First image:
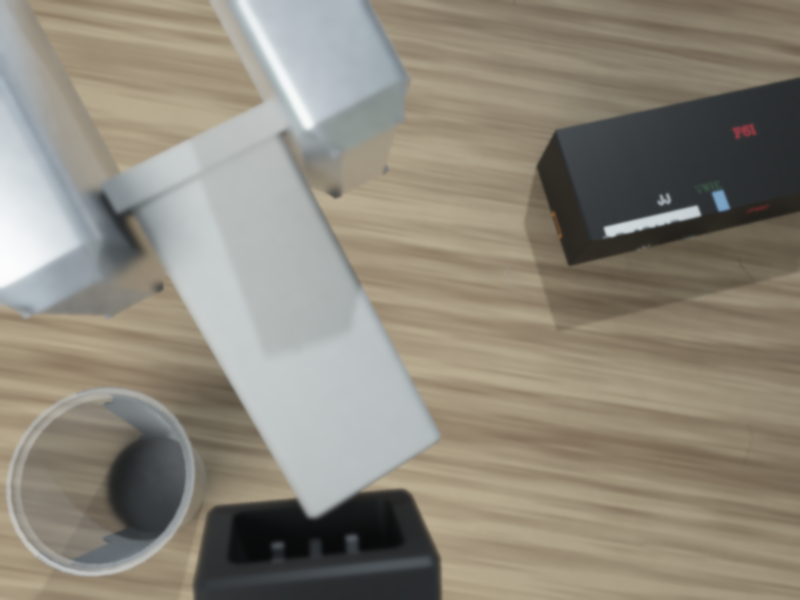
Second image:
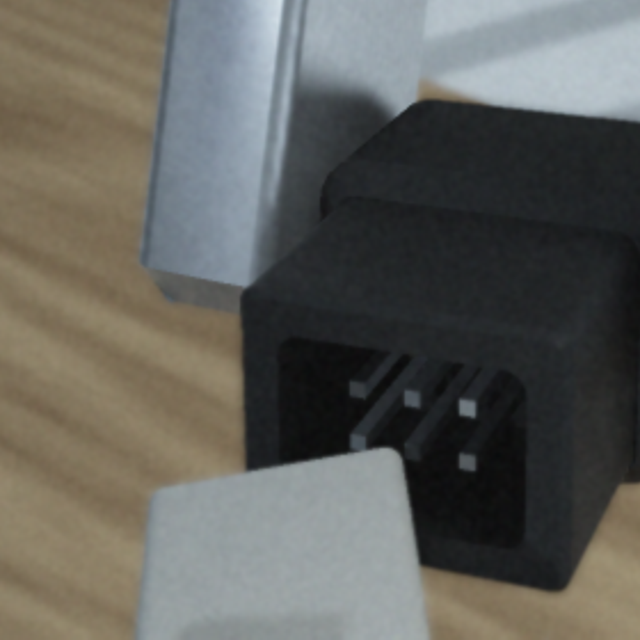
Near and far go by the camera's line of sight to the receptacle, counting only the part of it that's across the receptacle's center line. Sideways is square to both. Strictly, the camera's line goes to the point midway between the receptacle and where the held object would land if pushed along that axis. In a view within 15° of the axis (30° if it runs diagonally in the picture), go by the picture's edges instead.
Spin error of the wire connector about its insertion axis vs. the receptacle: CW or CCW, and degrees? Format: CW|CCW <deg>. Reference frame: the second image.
CCW 8

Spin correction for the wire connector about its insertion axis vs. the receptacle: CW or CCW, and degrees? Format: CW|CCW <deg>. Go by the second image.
CW 8

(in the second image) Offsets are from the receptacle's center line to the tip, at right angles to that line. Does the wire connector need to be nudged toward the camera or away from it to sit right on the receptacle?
Toward it

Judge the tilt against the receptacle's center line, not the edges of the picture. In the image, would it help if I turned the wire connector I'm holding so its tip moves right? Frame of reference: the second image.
Yes

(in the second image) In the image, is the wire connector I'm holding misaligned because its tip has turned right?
No

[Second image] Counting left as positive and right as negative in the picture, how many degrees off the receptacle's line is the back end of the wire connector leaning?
-21°

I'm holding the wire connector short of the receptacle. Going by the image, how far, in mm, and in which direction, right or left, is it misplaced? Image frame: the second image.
1.1 mm, left

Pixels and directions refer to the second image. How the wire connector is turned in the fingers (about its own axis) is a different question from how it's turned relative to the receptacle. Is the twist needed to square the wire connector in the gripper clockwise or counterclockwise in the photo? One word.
clockwise

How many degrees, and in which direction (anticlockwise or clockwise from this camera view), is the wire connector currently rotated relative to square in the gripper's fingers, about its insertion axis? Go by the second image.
8°, anticlockwise

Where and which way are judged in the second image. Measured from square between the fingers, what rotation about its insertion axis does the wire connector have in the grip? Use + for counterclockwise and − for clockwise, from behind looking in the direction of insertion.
8°
